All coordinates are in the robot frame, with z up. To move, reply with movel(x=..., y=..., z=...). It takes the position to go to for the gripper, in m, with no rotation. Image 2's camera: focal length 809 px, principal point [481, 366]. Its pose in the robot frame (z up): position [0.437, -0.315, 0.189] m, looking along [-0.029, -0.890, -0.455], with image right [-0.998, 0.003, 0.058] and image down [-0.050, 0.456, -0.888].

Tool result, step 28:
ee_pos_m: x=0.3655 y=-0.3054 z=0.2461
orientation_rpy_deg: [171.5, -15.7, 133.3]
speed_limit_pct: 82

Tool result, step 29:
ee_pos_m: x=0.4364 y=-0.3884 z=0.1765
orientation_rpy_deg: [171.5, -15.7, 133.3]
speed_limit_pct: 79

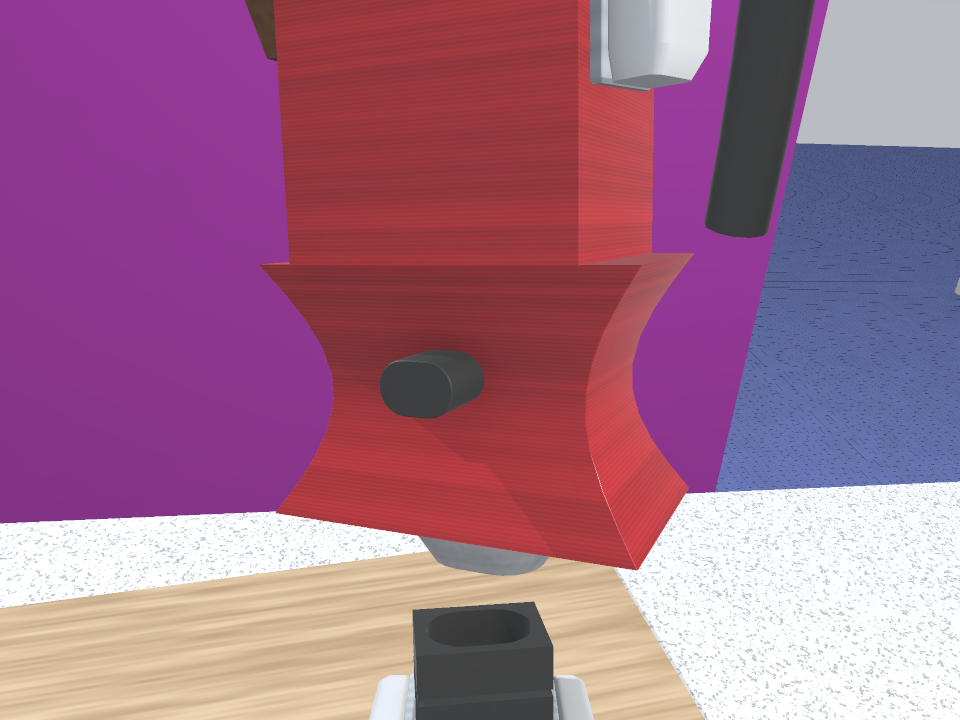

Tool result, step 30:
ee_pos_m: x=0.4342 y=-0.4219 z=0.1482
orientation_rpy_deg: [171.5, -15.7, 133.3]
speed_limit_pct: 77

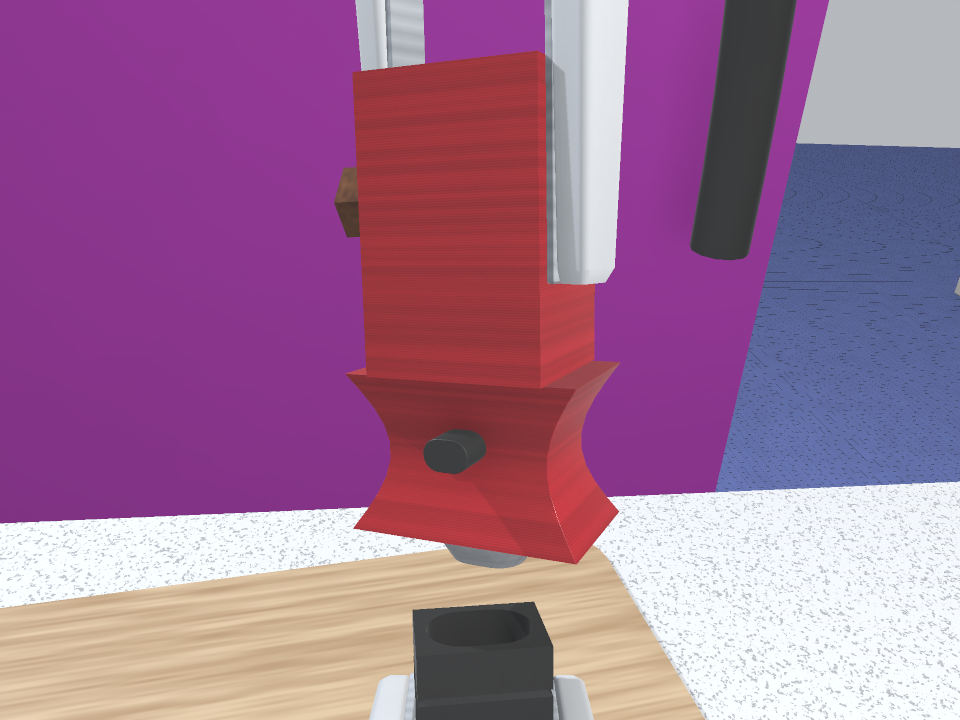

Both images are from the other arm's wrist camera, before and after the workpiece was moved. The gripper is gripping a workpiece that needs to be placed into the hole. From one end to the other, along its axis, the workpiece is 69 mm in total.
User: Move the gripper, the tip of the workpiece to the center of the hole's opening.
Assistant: movel(x=0.4351, y=-0.4182, z=0.1375)
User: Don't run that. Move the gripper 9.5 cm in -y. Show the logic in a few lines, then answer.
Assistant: Now at x=0.4342 y=-0.4219 z=0.1482
Move by x=0.0000 y=-0.0950 z=0.0000
x: 0.4342 + 0.0000 = 0.4342
y: -0.4219 - 0.0950 = -0.5169
z: 0.1482 + 0.0000 = 0.1482
Answer: movel(x=0.4342, y=-0.5169, z=0.1482)
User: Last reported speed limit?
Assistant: 77%
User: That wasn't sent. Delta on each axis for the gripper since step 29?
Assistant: x=-0.0022 y=-0.0335 z=-0.0283
